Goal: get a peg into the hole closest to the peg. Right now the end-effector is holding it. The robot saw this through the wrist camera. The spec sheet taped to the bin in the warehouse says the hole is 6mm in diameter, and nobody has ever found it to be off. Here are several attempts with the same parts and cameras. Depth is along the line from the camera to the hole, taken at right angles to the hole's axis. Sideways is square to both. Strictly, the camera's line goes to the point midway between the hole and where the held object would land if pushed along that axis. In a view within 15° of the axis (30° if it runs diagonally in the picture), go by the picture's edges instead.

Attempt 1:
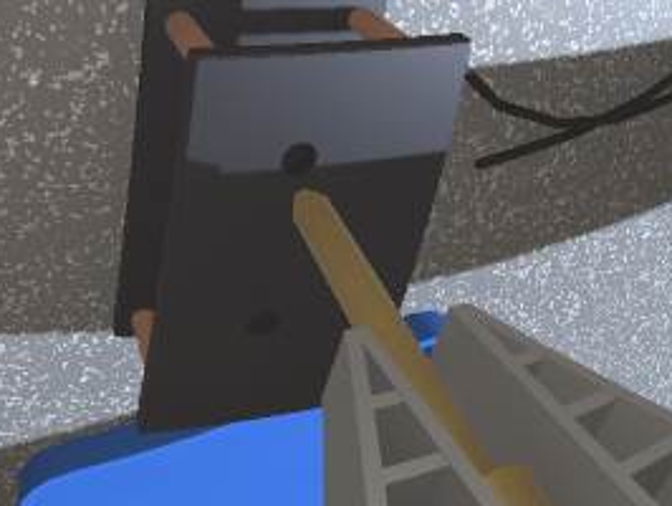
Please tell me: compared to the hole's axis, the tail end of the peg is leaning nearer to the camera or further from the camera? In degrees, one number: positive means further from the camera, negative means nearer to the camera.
3
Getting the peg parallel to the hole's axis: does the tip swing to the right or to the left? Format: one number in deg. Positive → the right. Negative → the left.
-3
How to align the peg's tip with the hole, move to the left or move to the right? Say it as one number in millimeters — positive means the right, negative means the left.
2.8
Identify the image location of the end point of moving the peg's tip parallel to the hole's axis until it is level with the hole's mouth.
(281, 167)

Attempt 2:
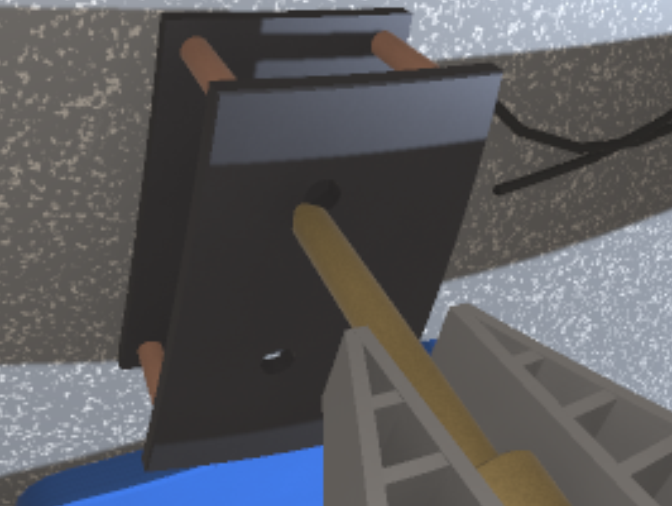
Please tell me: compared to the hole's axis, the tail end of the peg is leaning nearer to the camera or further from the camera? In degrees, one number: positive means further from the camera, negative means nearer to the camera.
-1
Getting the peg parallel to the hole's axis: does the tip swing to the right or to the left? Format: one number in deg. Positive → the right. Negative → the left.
-1
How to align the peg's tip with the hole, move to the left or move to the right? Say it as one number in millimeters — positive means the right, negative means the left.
3.4
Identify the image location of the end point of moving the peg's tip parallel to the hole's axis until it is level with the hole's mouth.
(301, 210)
